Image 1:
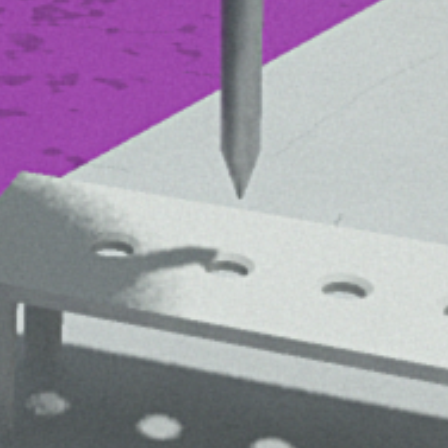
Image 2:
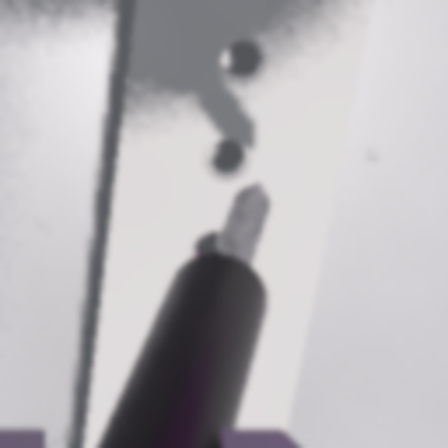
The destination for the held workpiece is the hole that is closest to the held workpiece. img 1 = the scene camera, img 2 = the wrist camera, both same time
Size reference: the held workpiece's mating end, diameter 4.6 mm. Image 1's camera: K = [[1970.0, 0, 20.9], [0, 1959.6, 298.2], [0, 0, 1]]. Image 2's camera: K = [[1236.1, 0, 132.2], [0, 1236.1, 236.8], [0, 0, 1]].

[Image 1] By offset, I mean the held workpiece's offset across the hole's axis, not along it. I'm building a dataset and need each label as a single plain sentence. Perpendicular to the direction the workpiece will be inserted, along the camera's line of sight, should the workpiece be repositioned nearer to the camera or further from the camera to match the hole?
It should be repositioned nearer to the camera.
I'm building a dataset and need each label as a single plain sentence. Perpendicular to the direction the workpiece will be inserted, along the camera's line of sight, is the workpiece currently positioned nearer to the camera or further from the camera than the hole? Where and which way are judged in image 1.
It is positioned further from the camera.
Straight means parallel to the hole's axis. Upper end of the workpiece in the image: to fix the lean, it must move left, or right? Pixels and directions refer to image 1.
right
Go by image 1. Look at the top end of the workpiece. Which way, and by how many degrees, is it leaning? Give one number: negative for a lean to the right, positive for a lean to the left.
+4°
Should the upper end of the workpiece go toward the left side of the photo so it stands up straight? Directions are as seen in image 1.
No
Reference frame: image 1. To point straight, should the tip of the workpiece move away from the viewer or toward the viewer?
toward
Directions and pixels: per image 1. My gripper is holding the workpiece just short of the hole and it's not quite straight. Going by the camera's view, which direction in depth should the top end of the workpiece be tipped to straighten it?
Away from the camera
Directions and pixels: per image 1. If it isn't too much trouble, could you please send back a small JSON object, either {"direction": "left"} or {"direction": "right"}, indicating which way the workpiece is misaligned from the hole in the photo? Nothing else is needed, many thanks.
{"direction": "right"}
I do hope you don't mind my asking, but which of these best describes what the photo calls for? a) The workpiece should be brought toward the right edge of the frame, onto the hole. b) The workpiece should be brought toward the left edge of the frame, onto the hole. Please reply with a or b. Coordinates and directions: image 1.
b
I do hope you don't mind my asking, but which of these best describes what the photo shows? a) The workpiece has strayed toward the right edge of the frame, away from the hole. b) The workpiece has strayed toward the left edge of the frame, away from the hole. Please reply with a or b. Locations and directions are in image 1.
a
